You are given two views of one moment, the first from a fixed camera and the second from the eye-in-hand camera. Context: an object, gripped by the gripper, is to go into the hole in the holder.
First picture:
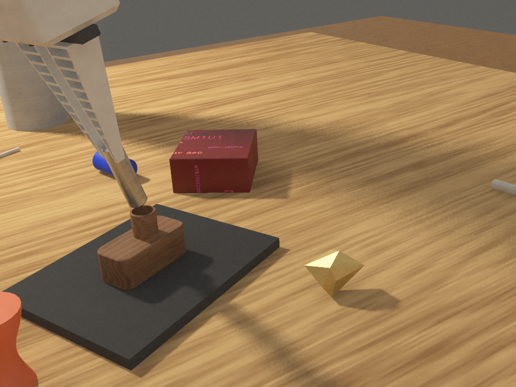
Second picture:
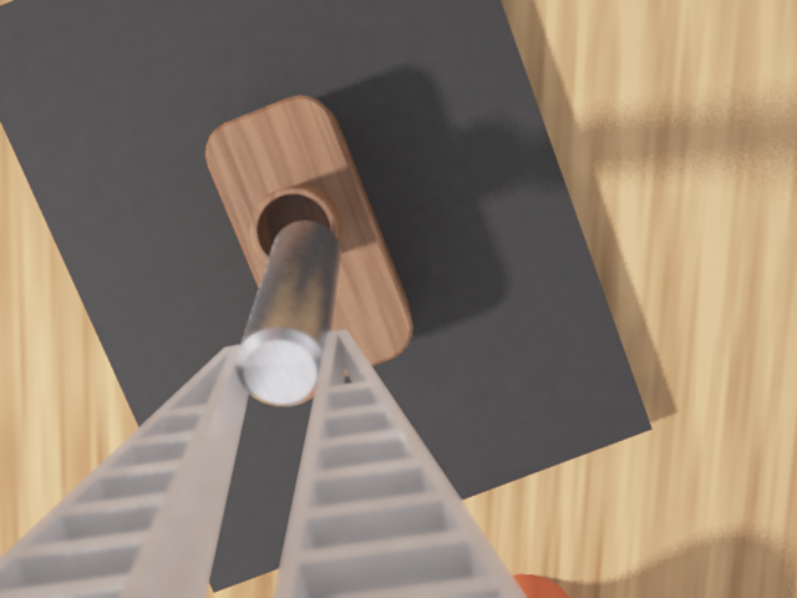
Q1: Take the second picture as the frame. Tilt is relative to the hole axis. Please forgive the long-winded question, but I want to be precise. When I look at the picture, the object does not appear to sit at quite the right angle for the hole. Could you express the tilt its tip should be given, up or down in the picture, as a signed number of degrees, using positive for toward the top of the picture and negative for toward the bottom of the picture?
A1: -16°
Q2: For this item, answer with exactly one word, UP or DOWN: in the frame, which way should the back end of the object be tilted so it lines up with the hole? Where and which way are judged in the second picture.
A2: UP
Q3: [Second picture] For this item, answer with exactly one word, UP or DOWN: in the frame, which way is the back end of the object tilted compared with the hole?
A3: DOWN
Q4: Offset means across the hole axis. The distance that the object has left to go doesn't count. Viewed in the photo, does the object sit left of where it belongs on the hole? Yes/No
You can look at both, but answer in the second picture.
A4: No
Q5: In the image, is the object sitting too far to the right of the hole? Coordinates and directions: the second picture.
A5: Yes
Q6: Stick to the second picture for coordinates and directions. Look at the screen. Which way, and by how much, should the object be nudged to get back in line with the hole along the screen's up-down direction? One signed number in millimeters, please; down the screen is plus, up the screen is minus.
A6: -3.2 mm
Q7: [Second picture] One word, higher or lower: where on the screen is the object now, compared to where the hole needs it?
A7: lower
